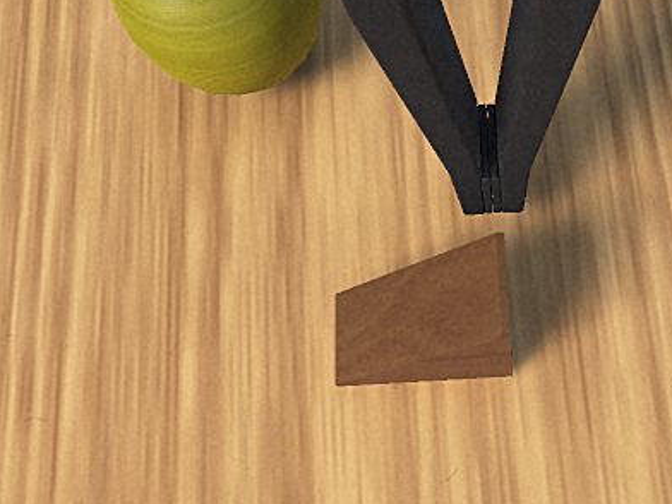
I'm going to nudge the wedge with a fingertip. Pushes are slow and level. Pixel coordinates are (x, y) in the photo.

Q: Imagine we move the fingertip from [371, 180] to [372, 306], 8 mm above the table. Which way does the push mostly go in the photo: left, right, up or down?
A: down

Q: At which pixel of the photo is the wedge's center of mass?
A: [443, 320]

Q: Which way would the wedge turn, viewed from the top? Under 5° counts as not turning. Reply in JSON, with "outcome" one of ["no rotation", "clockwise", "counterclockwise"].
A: {"outcome": "counterclockwise"}
